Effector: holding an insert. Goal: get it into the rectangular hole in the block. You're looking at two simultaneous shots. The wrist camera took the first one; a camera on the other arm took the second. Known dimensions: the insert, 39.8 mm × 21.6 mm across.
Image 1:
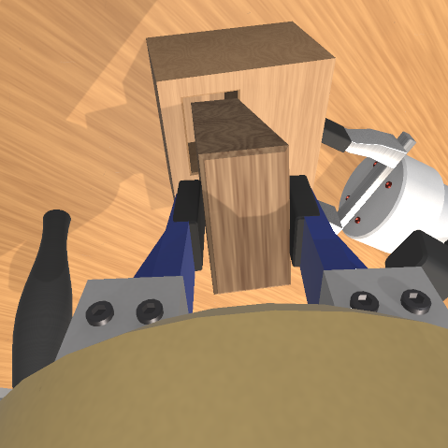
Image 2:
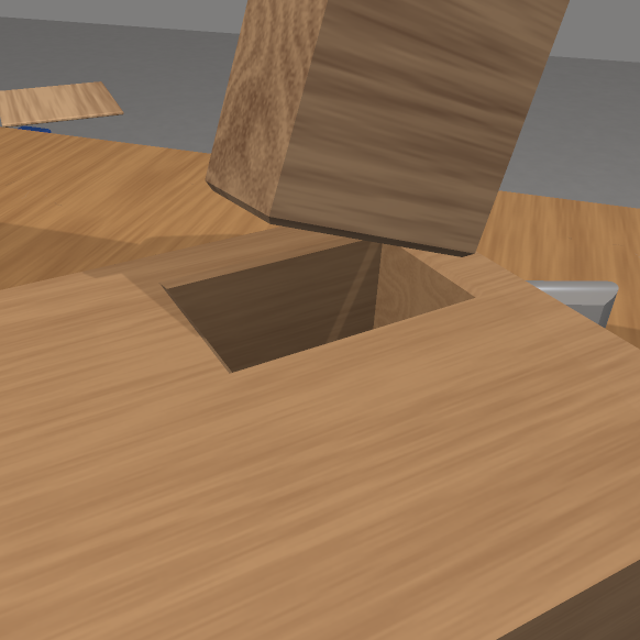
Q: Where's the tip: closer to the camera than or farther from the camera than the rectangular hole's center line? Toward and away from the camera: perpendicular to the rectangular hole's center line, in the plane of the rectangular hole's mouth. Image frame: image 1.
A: closer
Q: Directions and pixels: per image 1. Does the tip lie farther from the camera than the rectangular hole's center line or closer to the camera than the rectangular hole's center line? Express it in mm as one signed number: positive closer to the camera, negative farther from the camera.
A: 3.1
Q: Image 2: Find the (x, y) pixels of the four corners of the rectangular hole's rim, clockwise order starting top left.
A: [166, 283], [383, 230], [477, 293], [232, 367]
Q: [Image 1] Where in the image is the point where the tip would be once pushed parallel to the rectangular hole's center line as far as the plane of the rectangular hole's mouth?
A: [212, 130]
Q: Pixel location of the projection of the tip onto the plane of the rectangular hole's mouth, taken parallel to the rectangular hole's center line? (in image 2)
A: [336, 283]
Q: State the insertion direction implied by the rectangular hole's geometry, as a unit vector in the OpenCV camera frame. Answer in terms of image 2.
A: [0.00, 0.83, 0.56]
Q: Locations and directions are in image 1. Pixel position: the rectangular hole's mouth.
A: [213, 135]
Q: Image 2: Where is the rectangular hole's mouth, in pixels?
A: [320, 288]
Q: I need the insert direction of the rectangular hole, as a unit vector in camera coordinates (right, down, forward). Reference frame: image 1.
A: [-0.24, -0.65, 0.72]
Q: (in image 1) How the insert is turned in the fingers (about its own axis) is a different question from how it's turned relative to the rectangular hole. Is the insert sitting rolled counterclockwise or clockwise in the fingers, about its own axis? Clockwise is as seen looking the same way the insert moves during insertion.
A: counterclockwise
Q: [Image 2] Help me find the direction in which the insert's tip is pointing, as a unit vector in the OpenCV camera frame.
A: [-0.26, 0.92, 0.31]
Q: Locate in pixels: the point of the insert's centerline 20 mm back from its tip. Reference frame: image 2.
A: [378, 98]
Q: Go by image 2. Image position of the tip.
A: [339, 224]
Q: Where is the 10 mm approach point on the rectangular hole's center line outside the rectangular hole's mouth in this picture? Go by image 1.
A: [217, 146]
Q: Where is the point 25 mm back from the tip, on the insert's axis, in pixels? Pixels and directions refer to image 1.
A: [222, 155]
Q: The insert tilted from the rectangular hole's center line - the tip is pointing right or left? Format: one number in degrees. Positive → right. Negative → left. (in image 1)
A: 1
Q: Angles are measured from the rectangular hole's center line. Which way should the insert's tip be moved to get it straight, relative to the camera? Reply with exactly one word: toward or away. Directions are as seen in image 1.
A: toward
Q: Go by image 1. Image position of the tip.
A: [217, 142]
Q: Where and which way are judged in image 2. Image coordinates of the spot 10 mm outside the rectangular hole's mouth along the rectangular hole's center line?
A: [323, 234]
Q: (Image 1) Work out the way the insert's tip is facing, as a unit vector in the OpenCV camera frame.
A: [-0.10, -0.37, 0.93]
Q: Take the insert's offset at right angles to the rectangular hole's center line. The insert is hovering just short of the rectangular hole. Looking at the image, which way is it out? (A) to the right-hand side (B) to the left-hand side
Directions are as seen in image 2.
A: A
